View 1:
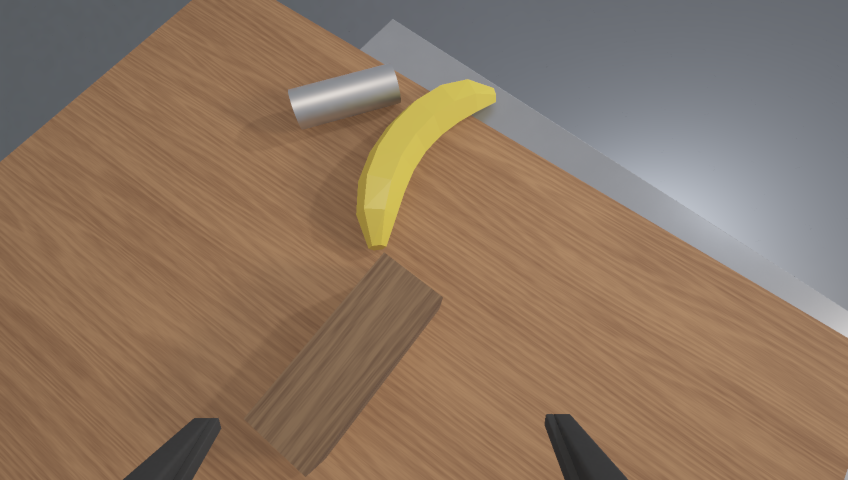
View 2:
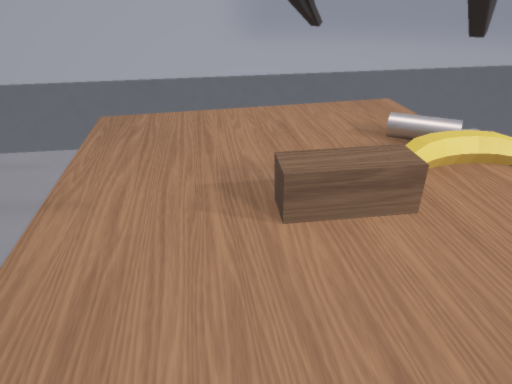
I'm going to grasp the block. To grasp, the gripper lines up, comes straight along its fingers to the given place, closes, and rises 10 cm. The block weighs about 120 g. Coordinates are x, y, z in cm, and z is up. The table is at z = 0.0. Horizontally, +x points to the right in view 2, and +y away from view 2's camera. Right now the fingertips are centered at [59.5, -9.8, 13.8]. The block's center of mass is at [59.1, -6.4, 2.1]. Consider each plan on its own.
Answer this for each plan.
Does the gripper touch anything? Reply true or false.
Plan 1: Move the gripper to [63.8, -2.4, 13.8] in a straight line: false
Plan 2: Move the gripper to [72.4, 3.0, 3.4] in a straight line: false
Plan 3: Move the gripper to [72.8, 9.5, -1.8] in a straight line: true
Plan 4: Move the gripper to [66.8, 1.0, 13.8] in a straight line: false
